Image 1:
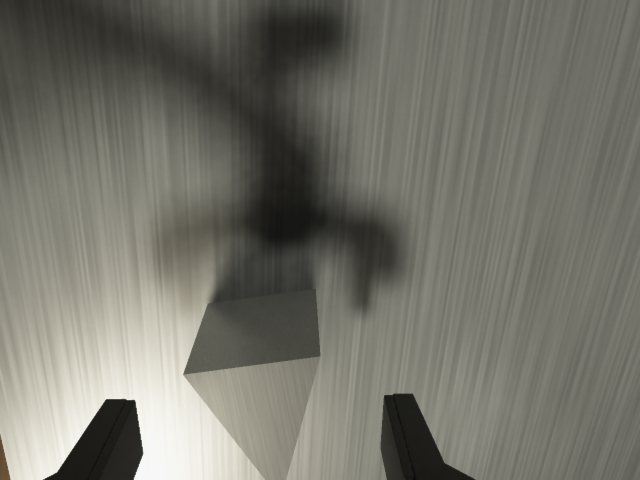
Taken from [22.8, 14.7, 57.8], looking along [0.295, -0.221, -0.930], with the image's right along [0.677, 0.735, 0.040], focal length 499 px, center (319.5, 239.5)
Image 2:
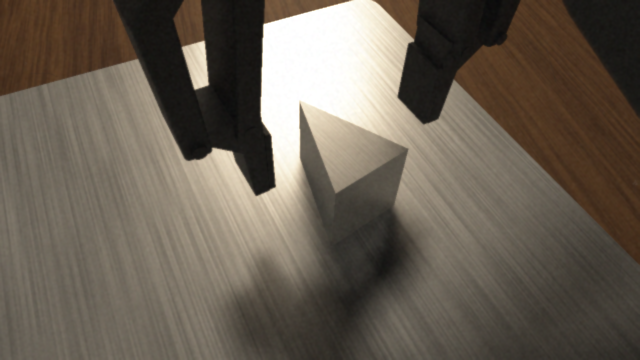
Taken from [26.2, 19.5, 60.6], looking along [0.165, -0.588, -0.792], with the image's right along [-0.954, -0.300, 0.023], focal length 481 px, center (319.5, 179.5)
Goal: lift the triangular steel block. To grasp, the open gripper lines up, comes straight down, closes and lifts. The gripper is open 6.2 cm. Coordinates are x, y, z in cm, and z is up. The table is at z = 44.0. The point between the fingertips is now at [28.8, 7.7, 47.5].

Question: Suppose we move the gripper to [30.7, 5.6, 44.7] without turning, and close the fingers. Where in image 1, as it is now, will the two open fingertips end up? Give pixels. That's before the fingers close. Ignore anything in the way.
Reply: [170, 435] and [359, 431]

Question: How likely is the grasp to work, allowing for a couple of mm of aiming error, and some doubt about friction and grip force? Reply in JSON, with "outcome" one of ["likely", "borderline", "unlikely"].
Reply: {"outcome": "likely"}

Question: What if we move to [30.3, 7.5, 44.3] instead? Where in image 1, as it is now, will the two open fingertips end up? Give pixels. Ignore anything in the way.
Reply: [202, 388] and [392, 384]
